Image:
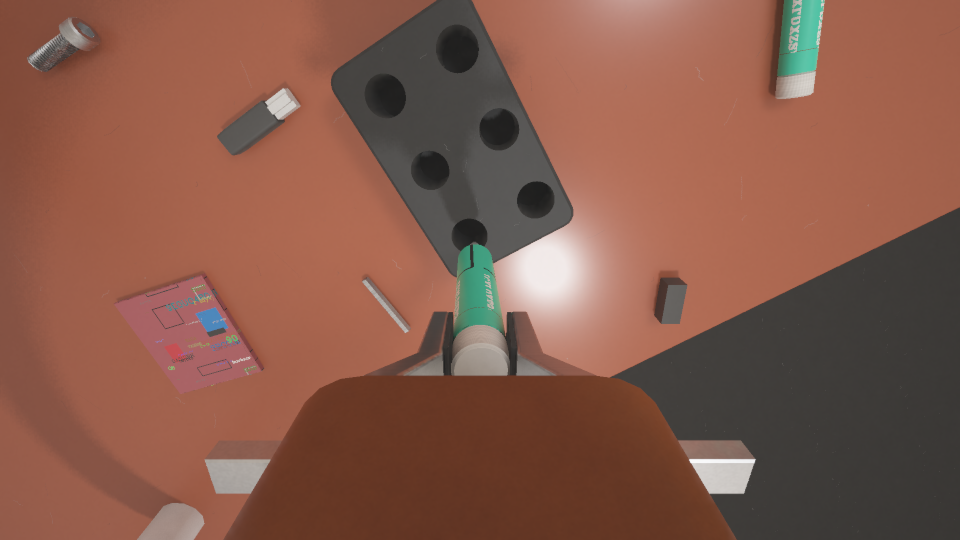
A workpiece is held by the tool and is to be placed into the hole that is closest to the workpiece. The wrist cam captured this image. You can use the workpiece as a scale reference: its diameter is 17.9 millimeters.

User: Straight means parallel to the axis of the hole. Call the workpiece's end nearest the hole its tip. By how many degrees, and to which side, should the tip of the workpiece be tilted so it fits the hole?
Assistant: 2° to the right
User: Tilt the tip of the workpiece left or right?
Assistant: Right
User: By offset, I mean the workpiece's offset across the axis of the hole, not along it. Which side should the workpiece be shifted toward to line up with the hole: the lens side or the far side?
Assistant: the lens side
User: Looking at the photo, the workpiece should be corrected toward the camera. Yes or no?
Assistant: Yes
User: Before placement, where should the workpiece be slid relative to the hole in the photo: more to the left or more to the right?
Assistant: It should be slid more to the left.
